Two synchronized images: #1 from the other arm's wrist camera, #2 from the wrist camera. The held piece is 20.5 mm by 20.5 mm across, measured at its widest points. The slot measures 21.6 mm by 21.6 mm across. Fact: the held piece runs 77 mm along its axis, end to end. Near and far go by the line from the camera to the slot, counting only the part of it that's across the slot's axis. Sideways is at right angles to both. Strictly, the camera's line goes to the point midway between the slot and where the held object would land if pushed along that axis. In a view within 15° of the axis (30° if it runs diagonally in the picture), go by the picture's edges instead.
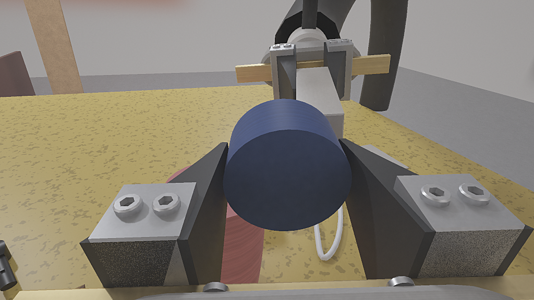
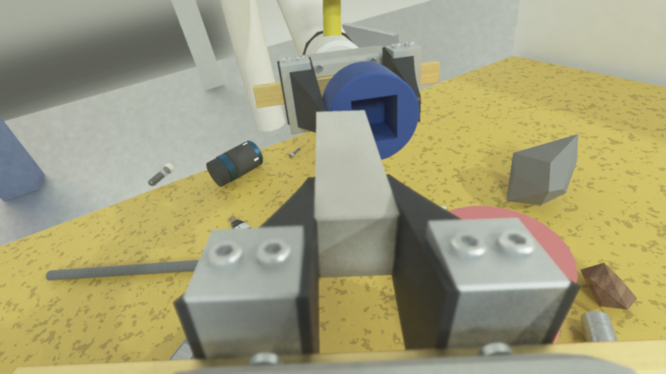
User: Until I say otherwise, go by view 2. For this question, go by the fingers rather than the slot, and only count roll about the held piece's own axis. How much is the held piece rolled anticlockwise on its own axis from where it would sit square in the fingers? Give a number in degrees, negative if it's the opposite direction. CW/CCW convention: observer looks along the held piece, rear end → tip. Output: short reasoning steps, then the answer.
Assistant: Across its tip, its midline runs from (318, 133) to (362, 132)
Square in the fingers, that would run from (318, 133) to (362, 132)
So it's rolled about 0°
Answer: 0
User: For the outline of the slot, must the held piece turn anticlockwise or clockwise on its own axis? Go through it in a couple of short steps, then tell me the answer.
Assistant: Across its tip, its midline runs from (318, 133) to (362, 132)
Matched to the slot, that would run from (319, 135) to (362, 130)
So it's rolled about 4° clockwise
Answer: anticlockwise
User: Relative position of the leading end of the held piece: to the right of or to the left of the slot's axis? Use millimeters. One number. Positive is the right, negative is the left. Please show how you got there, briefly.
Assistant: Tip at (340, 133), slot at (375, 120)
Gap along the axis ≈ 8.7 mm
Pushed straight in, it lands at (337, 126)
Its miss has a component of 35.2 px to the left
Scale that way ≈ 2.16 px/mm
Offset = 35.2 / 2.16 = 16.3 mm
Answer: -16.3
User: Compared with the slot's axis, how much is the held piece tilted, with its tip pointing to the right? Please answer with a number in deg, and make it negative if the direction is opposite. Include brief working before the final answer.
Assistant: Tip at (340, 133)
50 mm back along its center line: (348, 193)
If it were straight, that would be at (366, 190)
The difference has a component of 16.0 px to the left
At about 3.09 px/mm, that's 16.0 / 3.09 = 5.2 mm
Its rear end leans asin(5.2 / 50) = 6° that way, so its tip points to the right
Answer: 6
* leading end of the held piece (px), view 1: (320, 136)
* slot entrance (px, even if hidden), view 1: (281, 146)
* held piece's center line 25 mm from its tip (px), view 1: (316, 113)
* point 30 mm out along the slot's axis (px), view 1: (277, 116)
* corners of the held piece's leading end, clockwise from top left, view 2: (317, 112), (362, 111), (362, 151), (319, 153)
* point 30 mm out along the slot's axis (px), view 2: (393, 145)
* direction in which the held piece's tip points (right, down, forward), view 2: [-0.03, -0.52, 0.85]
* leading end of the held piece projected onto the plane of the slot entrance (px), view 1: (323, 145)
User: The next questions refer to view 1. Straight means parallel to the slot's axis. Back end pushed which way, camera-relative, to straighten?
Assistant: Toward the camera.
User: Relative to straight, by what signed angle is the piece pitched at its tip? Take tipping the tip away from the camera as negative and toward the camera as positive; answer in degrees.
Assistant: +2°
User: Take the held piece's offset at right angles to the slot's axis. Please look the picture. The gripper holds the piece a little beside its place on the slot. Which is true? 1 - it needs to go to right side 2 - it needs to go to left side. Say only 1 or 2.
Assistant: 2
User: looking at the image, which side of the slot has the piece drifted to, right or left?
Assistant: right
